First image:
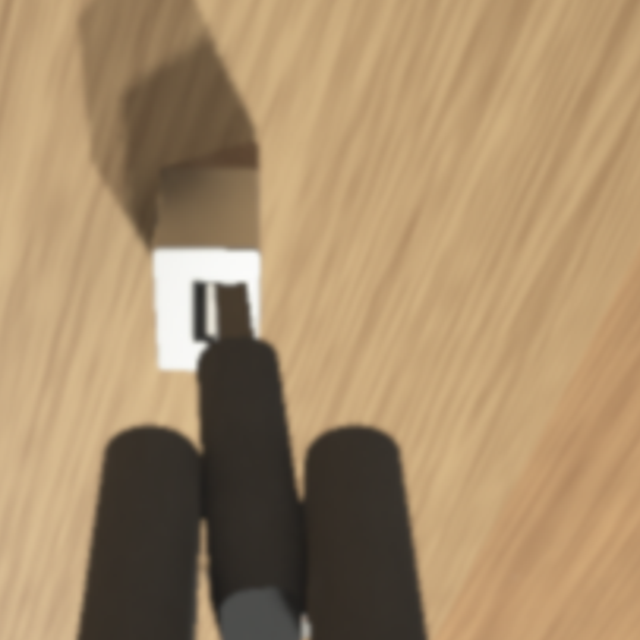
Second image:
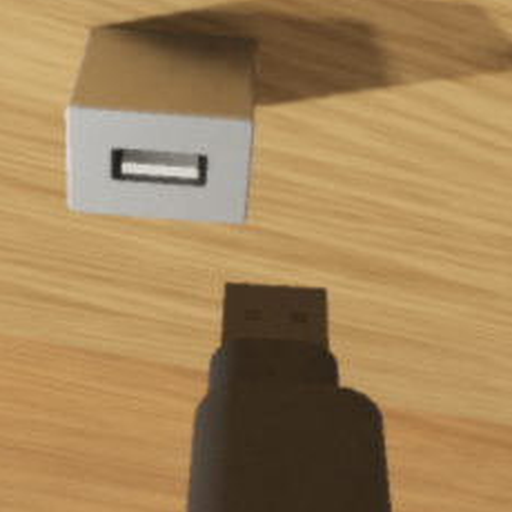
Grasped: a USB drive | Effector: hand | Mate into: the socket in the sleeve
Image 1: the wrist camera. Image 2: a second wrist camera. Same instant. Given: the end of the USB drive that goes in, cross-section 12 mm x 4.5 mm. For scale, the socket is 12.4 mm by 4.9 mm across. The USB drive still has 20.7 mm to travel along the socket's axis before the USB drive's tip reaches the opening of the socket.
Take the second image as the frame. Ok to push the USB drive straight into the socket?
Not yet. Swing the USB drive's back end 4° toward the viewer, pivoting on its leading end. Move the USB drive 15 mm to the left and 4 mm toward the viewer. Then slide it straight in.
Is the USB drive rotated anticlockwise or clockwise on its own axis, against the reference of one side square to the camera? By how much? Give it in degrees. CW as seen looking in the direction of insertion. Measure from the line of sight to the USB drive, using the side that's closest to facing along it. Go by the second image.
clockwise, 3°
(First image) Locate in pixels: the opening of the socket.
(206, 312)
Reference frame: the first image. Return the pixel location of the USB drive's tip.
(231, 318)
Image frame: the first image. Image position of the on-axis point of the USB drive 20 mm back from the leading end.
(242, 424)
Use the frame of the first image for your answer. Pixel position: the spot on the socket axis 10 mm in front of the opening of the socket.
(204, 355)
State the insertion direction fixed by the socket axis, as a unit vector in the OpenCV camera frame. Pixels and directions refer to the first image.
[0.00, -0.62, 0.79]
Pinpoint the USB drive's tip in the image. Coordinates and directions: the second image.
(274, 297)
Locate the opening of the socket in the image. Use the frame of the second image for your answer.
(159, 167)
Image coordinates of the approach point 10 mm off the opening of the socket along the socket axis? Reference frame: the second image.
(152, 210)
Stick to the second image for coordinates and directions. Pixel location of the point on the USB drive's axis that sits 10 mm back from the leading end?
(273, 357)
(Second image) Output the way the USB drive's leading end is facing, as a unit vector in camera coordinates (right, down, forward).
[0.01, -0.67, 0.74]
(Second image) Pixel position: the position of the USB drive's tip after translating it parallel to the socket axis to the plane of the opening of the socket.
(275, 202)
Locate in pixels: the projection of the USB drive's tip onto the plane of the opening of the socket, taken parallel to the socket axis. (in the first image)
(233, 229)
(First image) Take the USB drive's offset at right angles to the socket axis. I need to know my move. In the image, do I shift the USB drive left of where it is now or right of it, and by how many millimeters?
Left of it, 3 mm
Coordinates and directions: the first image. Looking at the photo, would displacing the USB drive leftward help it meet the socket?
Yes
